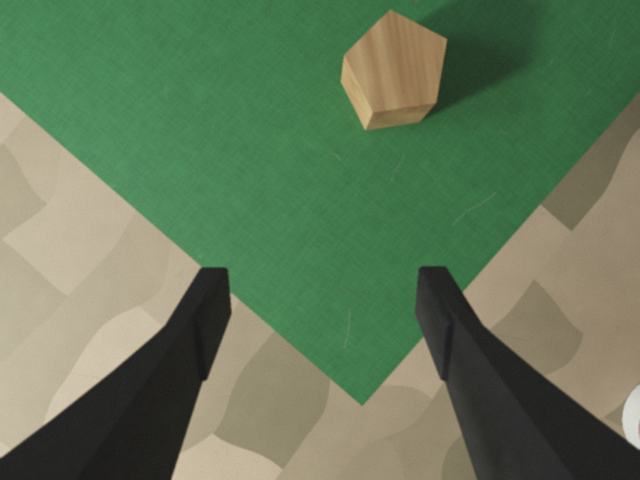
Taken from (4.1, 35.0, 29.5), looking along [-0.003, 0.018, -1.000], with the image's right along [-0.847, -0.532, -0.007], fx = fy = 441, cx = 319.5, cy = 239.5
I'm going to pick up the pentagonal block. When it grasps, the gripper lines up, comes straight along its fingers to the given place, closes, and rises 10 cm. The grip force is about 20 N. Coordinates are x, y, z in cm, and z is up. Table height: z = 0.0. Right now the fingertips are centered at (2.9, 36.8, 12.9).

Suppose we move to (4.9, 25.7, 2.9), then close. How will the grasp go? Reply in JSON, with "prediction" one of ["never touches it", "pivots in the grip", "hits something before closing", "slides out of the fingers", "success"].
{"prediction": "success"}

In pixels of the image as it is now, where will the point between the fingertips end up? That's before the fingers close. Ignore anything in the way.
(393, 94)
